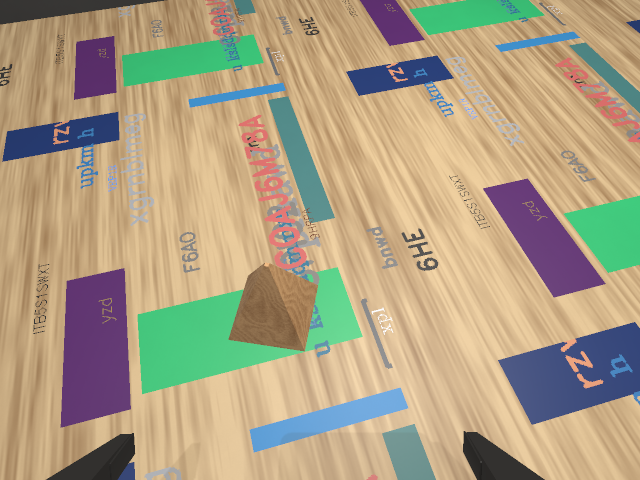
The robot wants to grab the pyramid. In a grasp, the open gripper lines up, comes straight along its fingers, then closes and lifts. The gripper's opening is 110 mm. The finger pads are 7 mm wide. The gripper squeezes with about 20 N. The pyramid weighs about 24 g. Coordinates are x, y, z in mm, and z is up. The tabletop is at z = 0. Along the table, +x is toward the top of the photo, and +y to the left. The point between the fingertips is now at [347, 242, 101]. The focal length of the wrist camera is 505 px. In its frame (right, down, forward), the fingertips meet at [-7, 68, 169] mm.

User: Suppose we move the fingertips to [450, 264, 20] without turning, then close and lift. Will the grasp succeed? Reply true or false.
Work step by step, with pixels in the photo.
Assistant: Open fingertips: [178, 302] and [366, 300]
Their height above the table: 20 mm
Way in: clear.
The fingers overlap it by 12 mm from their tips.
Width at the pads: 31 mm
Once gripped, the pads press on it about 25° from head-on.
Weight: about 24 g
Center of mass: [272, 300]
The pads can hold that.
Answer: true

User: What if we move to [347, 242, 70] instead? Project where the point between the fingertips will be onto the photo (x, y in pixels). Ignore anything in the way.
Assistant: [302, 466]

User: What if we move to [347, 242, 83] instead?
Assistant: [300, 457]

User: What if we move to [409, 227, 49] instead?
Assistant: [336, 343]

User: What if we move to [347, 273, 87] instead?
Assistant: [214, 454]
